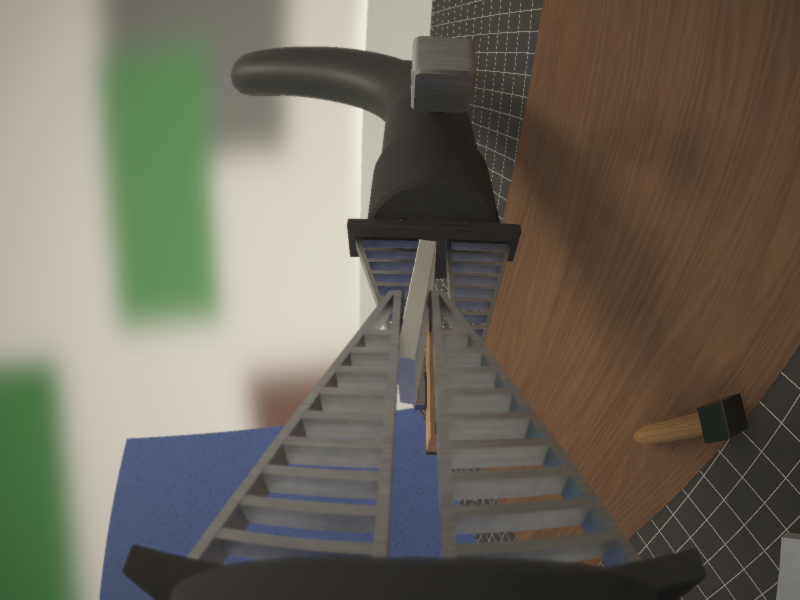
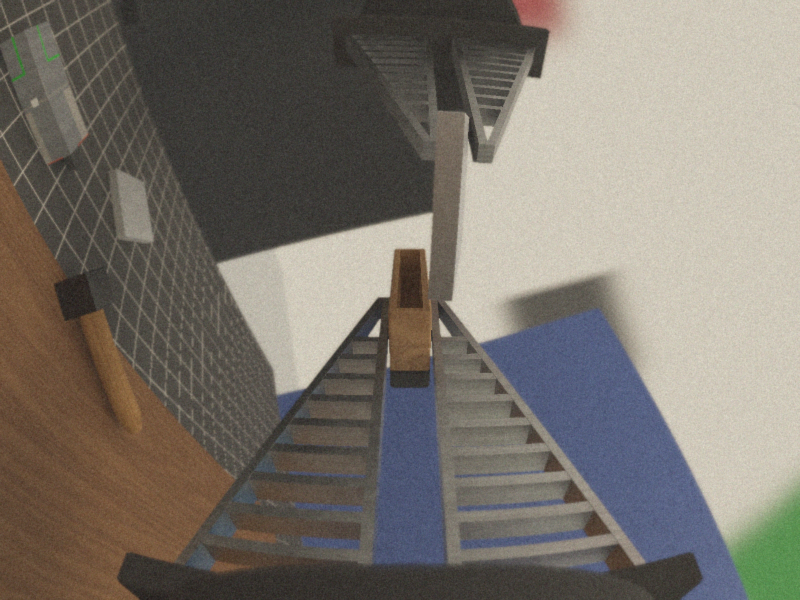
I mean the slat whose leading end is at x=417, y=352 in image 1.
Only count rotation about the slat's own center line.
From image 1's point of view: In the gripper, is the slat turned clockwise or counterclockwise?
clockwise
